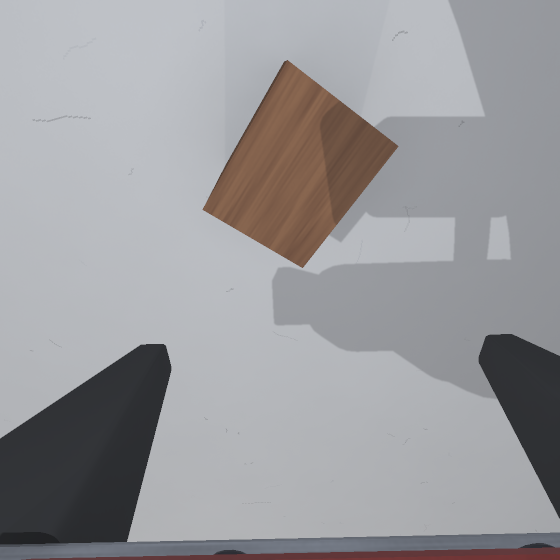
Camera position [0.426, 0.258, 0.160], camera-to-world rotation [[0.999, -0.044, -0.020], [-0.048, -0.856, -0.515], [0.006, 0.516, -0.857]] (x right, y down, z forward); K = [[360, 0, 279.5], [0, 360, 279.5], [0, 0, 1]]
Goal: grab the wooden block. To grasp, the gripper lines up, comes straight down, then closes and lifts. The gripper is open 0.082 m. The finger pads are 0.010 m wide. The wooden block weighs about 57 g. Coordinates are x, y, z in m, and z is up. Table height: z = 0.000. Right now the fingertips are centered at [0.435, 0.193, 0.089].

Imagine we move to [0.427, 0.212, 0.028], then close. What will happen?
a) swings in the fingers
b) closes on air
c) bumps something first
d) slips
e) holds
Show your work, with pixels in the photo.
Open fingertips: [181, 208] and [396, 201]
Their height above the table: 0.028 m
Way in: clear.
The fingers overlap it by 0.027 m from their tips.
Width at the pads: 0.044 m
Once gripped, the pads press on it about 15° from head-on.
Weight: about 57 g
Center of mass: [292, 158], 0.017 m horizontally from the middle of where it's gripped
The pads can hold that.
Answer: e

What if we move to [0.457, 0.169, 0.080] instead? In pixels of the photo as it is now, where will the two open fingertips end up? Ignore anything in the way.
[261, 390] and [519, 383]

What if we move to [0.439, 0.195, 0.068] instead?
[198, 303] and [464, 295]

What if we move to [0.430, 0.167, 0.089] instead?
[170, 421] and [443, 414]

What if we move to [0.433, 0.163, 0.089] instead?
[183, 429] and [452, 422]

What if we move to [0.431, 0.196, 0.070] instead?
[171, 305] and [442, 297]

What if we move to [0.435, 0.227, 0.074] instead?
[156, 214] and [485, 204]
